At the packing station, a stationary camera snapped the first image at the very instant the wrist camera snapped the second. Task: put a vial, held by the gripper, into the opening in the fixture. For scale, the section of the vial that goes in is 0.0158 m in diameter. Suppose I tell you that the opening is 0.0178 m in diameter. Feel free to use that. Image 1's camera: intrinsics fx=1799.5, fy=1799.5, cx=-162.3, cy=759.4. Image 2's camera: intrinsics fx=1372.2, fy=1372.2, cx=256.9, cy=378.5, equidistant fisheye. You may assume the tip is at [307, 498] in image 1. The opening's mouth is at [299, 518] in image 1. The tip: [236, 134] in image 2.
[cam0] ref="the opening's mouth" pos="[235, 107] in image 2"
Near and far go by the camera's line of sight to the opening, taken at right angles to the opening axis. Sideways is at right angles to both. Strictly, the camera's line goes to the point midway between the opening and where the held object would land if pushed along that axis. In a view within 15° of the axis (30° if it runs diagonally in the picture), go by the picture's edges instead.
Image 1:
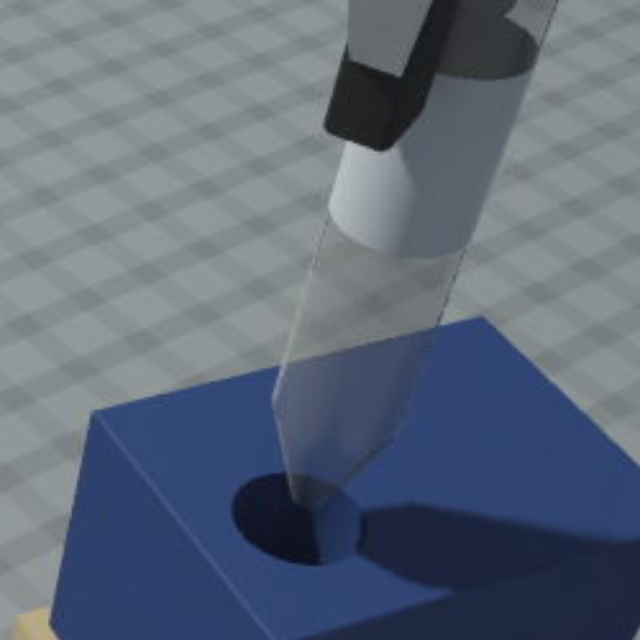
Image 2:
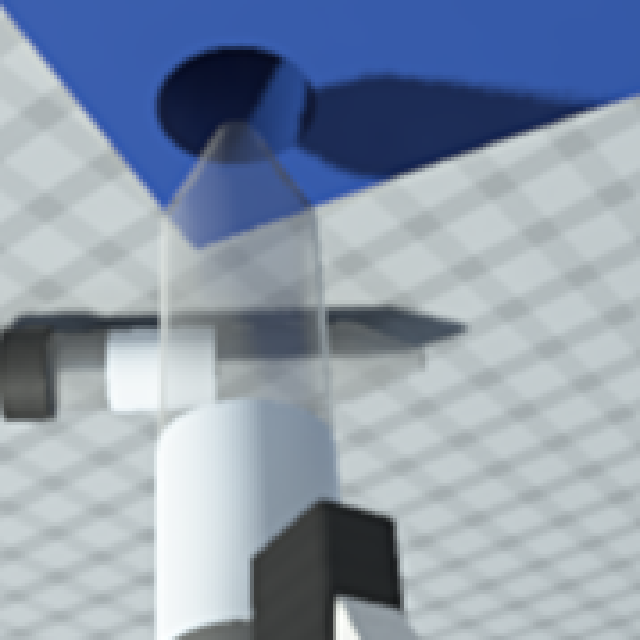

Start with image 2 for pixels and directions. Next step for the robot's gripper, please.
It's lined up and straight, so push it straight in.
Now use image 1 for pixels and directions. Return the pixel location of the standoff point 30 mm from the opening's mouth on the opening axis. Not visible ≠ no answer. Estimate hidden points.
[362, 327]
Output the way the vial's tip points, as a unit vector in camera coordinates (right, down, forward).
[-0.05, 0.64, 0.76]
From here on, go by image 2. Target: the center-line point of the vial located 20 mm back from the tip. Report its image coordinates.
[241, 272]
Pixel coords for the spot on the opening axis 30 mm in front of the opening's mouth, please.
[242, 317]
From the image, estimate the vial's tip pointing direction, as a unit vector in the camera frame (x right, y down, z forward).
[-0.03, -0.80, 0.60]
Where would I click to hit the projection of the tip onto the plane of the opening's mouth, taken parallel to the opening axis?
[236, 110]
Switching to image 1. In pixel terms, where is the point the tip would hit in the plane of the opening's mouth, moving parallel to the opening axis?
[300, 520]
